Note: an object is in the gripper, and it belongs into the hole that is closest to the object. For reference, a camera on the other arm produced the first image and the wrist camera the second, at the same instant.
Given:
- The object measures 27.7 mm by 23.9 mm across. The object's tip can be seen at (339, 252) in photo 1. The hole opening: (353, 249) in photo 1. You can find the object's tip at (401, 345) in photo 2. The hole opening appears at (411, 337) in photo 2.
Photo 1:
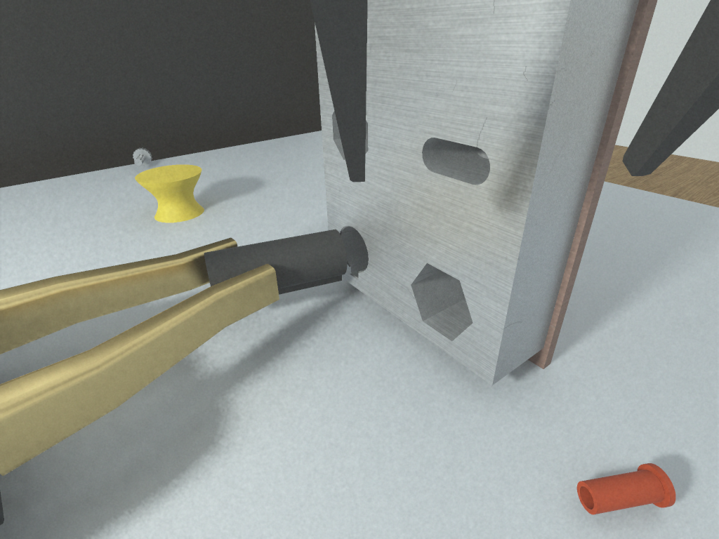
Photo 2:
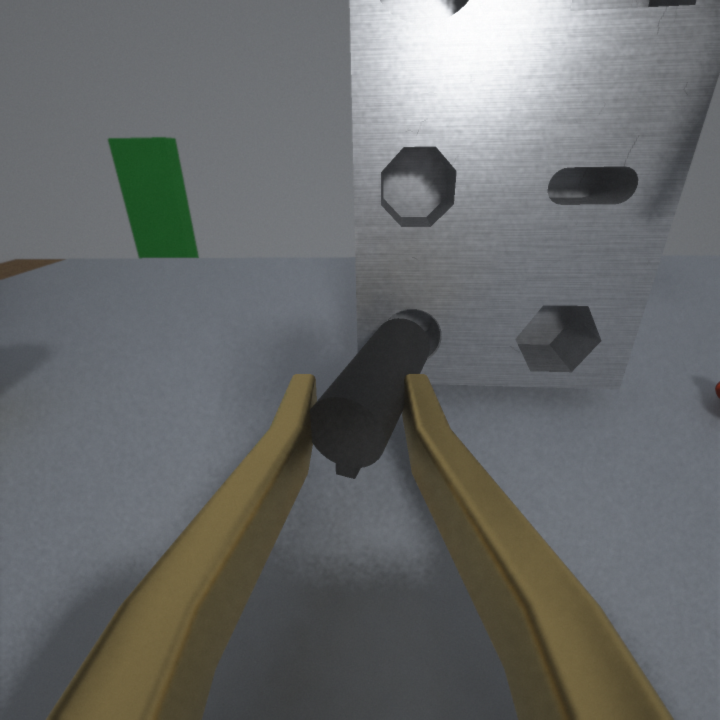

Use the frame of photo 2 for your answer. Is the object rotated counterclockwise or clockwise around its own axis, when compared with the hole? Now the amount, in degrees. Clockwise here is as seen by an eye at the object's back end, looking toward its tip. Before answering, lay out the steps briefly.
Across its tip, its midline runs from (374, 341) to (429, 349)
Matched to the hole, that would run from (374, 341) to (429, 348)
So it's rolled about 1° clockwise
Answer: clockwise, 1 degree

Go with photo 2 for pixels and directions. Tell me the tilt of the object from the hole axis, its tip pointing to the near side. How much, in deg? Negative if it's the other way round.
-2

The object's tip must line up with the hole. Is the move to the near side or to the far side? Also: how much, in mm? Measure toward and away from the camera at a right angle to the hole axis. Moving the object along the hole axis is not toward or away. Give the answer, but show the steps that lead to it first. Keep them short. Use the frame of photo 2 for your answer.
Photo 2: tip at (401, 345), hole at (411, 337)
Photo 1: tip at (339, 252), hole at (353, 249)
Let g be the gap along the axis, d the offset away from photo 2's camera, and s the offset to the right in photo 2
s ≈ -4.2 mm
In photo 2 it looks 3.0 mm out along the axis: 0.4 g + 0.92 d + 0.03 s = 3.0
In photo 1 it looks 7.3 mm out along the axis: 0.86 g + 0.24 d - 0.45 s = 7.3
Solving: g = 6.1 mm, d = 0.8 mm
Answer: near side, 0.8 mm

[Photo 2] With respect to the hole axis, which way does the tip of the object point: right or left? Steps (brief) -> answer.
Tip at (401, 345)
50 mm back along its center line: (361, 407)
If it were straight, that would be at (402, 413)
The difference has a component of 41.0 px left
At about 3.24 px/mm, that's 41.0 / 3.24 = 12.7 mm
Its back end leans asin(12.7 / 50) = 15° that way, so its tip points right
Answer: right
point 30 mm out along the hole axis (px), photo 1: (302, 268)
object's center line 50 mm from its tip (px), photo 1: (240, 271)
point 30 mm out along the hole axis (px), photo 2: (413, 370)
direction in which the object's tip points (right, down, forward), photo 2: [0.34, -0.42, 0.84]
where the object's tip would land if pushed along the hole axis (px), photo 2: (401, 339)
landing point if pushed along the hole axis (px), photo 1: (348, 248)

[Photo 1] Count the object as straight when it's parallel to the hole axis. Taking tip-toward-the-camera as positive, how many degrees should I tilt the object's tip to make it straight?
-12 degrees

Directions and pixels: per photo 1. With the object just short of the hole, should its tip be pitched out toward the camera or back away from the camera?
Back away from the camera
